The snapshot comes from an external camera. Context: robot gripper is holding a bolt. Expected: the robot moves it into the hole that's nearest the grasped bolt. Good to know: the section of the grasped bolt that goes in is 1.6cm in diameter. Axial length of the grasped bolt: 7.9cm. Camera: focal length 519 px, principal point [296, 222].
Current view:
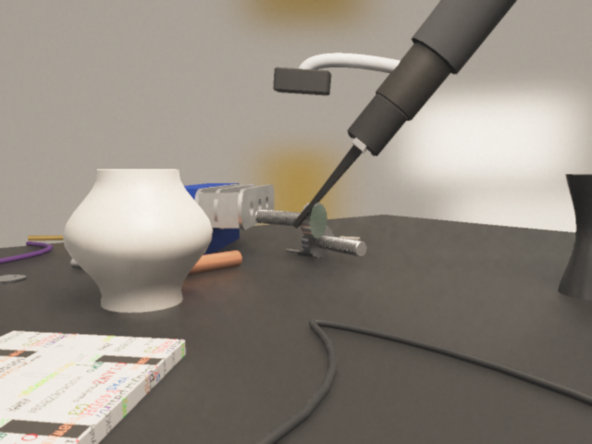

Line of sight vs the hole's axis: 77°
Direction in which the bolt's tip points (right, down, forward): [-0.85, -0.07, 0.53]
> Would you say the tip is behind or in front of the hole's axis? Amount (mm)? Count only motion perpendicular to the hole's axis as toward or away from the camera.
Can't tell exactly from this view: probably between 8.0 mm in front and 13.0 mm behind. I'd look again from closer, or from another side.
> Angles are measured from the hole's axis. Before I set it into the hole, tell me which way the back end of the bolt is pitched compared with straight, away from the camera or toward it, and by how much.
Toward the camera by 24°
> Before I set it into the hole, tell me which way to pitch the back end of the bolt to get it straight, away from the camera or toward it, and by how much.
Away from the camera by 24°
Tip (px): [258, 216]
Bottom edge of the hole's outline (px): [251, 216]
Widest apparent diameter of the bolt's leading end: 13 px
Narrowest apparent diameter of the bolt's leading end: 7 px
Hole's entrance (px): [251, 208]
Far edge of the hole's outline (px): [253, 208]
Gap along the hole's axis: 6.9 mm
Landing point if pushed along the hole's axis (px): [253, 216]
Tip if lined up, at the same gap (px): [257, 208]
